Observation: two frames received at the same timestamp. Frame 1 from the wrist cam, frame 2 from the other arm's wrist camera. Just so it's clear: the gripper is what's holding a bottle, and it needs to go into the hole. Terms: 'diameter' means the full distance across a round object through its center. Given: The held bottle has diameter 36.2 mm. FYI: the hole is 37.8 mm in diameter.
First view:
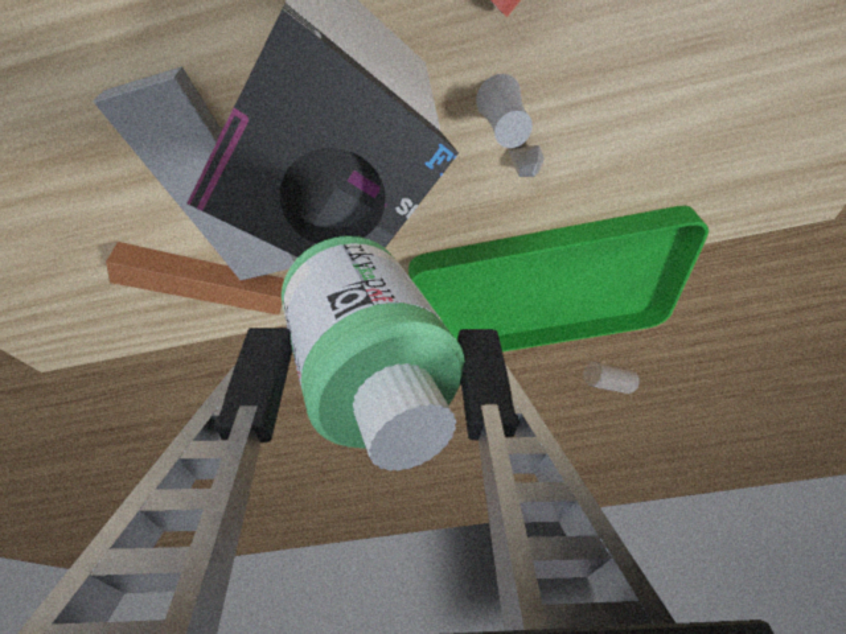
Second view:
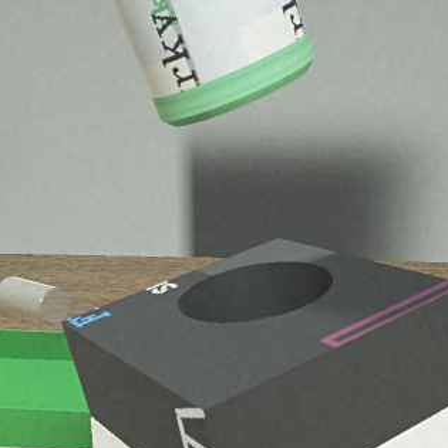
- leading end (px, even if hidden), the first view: (343, 290)
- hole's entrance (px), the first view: (334, 201)
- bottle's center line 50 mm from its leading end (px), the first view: (399, 407)
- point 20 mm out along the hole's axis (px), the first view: (337, 226)
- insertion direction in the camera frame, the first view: [-0.21, -0.63, 0.75]
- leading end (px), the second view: (238, 96)
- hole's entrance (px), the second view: (254, 289)
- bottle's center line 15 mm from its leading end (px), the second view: (214, 24)
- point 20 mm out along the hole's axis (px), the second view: (240, 207)
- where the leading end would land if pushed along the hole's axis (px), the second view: (267, 275)
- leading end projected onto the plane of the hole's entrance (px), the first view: (335, 224)
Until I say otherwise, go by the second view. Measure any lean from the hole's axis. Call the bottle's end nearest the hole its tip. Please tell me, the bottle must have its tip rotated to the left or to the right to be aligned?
To the left.
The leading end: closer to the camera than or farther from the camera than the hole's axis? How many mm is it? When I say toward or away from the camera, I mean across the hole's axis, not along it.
farther, 9 mm
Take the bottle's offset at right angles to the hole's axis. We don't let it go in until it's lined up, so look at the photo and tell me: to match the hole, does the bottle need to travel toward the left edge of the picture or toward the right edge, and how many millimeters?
Toward the left edge, 4 mm
